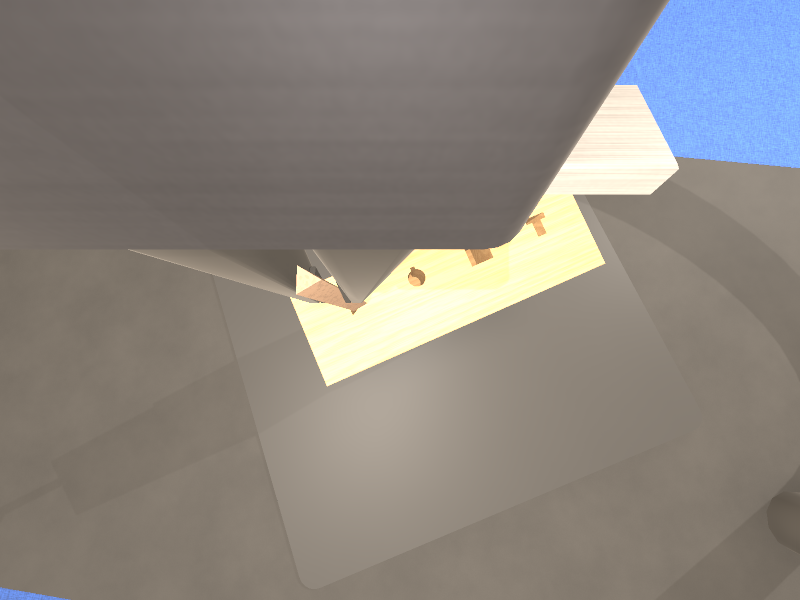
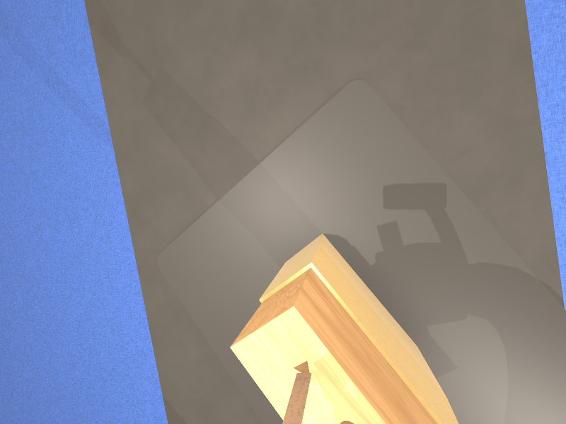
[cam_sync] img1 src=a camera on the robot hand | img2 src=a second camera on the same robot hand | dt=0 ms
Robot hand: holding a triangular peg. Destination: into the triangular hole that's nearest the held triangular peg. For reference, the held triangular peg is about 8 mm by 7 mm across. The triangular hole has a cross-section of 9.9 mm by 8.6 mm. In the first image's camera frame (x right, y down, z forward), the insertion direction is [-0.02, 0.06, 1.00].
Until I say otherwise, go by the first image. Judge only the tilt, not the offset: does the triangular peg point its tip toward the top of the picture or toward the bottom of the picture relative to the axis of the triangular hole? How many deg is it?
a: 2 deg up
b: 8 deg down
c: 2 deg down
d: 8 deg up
c
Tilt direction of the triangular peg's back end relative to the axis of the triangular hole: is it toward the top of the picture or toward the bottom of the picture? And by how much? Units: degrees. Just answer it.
up, 2 deg
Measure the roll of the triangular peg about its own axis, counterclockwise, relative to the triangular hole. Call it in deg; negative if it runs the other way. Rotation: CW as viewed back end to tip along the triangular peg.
-24
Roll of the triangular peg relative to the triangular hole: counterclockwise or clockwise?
clockwise
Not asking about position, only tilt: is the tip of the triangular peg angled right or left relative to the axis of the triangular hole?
right
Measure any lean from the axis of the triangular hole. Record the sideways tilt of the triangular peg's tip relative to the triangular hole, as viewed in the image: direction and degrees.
Right, 5°
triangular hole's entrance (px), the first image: (354, 304)
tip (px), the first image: (358, 303)
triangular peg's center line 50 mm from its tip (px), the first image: (326, 289)
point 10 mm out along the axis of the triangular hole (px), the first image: (351, 303)
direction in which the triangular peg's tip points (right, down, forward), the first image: [0.07, 0.10, 0.99]
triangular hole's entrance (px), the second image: (303, 368)
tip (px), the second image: (305, 377)
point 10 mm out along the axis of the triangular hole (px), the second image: (298, 387)
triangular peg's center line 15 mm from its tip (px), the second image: (298, 406)
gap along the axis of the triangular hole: 2.2 mm
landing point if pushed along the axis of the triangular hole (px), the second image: (306, 373)
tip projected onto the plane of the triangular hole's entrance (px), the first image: (359, 303)
